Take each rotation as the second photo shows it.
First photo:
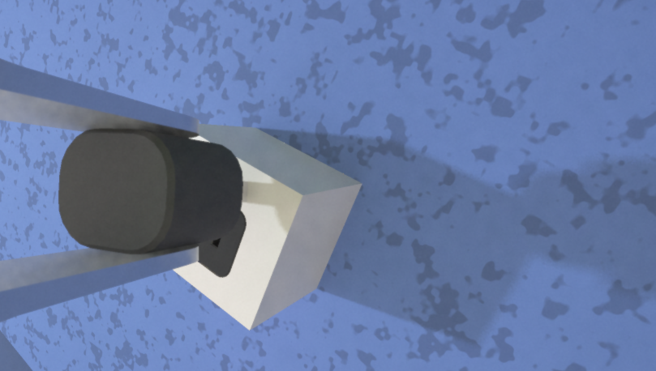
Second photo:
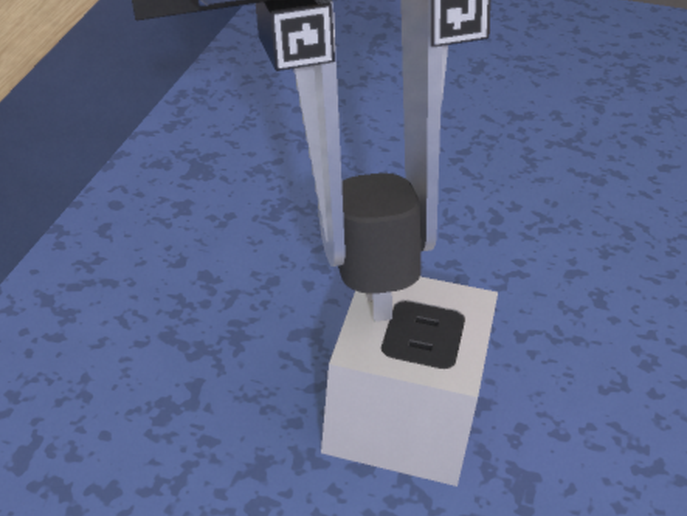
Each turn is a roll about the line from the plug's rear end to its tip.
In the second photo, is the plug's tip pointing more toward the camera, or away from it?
away
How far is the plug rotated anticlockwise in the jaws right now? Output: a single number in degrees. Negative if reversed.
-4
